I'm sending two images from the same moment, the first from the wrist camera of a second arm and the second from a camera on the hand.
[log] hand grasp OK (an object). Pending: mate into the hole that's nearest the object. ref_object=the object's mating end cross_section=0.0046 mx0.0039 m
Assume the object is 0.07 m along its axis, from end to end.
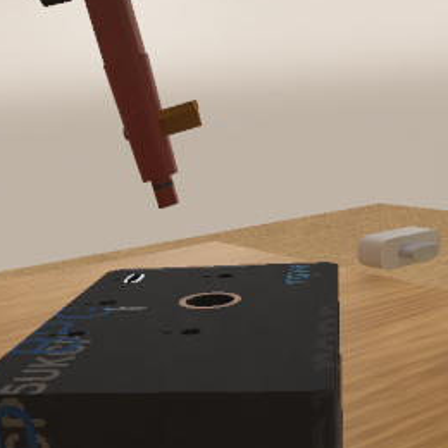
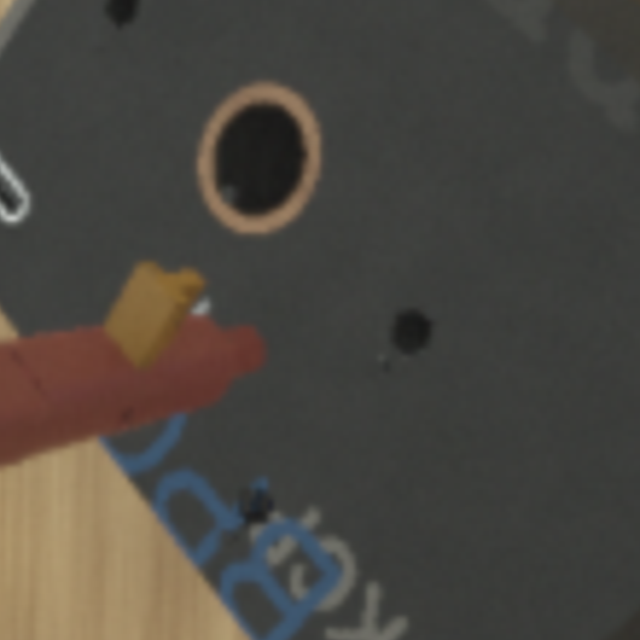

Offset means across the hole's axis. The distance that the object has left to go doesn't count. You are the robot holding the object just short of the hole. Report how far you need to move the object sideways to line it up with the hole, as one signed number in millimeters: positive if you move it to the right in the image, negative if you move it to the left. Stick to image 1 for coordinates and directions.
+2.2 mm
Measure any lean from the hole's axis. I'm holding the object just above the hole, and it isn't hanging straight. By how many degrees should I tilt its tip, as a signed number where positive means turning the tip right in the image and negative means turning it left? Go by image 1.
-12°
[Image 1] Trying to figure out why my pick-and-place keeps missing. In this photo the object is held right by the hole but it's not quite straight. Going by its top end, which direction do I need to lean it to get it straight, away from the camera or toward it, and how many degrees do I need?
Toward the camera, 2°
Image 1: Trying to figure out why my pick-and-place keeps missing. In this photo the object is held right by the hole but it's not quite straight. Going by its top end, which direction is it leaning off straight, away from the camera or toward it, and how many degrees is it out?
Away from the camera, 2°
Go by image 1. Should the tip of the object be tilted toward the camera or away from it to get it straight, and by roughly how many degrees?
Away from the camera, 2°
